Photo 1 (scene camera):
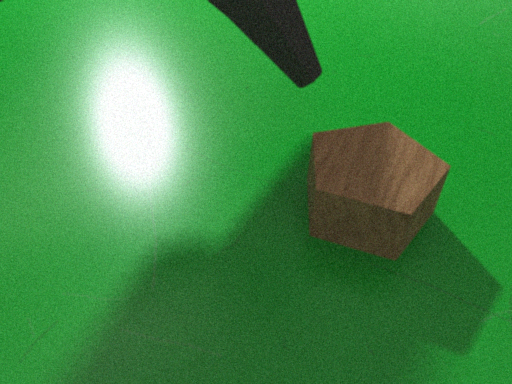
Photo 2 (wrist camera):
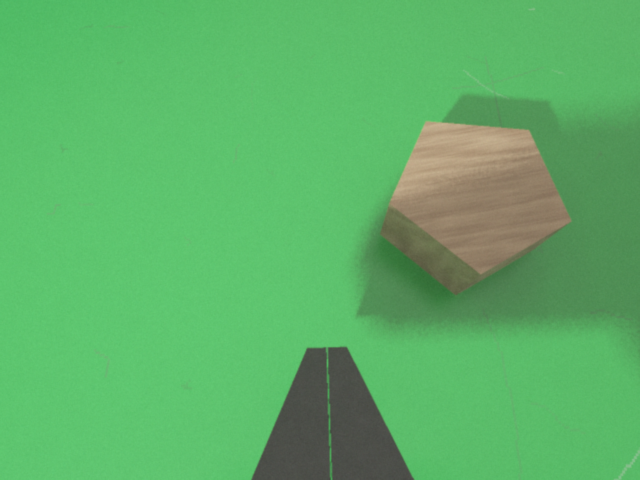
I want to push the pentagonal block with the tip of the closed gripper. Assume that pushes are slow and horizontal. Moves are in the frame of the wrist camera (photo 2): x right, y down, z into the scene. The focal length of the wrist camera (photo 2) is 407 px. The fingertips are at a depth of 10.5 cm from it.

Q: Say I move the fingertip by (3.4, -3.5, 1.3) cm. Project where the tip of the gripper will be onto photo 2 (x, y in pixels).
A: (443, 223)

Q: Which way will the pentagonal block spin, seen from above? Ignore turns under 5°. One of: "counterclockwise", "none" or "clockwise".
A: none
